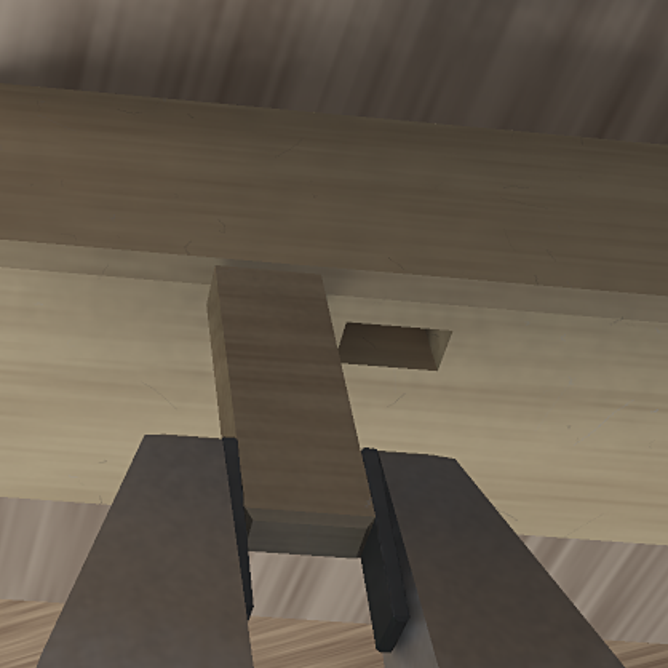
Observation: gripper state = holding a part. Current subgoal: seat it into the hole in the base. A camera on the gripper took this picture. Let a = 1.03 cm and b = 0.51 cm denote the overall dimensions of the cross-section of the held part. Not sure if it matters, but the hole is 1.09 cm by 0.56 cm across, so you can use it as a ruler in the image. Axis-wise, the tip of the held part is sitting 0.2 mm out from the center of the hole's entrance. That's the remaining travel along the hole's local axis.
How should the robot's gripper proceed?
Shift the part 11.1 mm right and 11.7 mm farther from the camera. Then push it straight in.

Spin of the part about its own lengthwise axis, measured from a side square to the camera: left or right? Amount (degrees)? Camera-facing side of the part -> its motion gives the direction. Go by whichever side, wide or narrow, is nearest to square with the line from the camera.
18° right
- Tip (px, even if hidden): (262, 285)
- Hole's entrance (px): (392, 346)
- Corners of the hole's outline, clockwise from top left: (346, 321), (452, 330), (437, 371), (333, 362)
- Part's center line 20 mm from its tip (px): (287, 438)
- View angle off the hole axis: 45°
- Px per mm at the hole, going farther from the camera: 7.1
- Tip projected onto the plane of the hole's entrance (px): (262, 284)
